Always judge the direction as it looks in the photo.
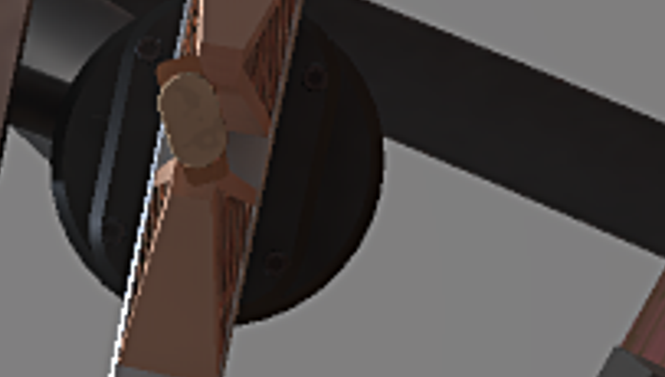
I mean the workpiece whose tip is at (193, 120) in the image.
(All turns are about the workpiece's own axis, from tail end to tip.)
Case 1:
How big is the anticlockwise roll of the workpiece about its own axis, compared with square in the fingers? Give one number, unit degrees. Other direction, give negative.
27
